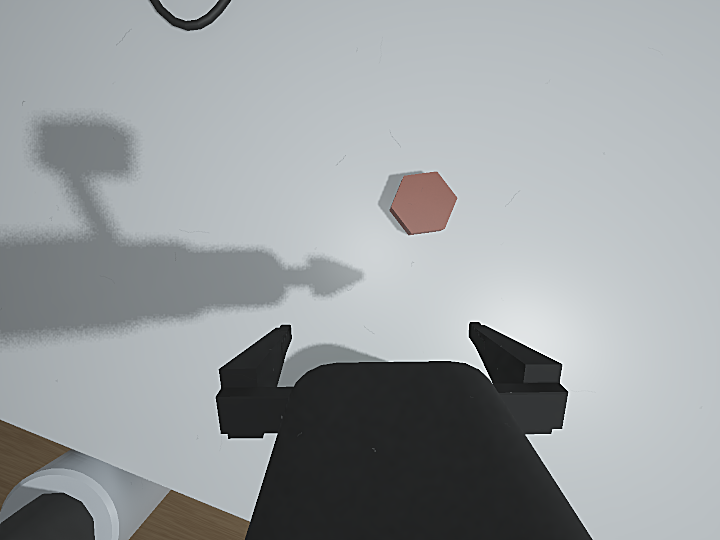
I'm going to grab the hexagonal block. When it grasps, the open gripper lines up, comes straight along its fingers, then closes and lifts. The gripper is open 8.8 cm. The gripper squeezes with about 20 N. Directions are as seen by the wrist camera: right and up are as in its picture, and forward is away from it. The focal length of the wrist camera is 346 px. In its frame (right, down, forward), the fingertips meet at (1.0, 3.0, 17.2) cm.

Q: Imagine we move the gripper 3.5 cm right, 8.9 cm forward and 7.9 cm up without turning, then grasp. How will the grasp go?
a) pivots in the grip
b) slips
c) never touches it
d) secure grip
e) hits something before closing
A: d
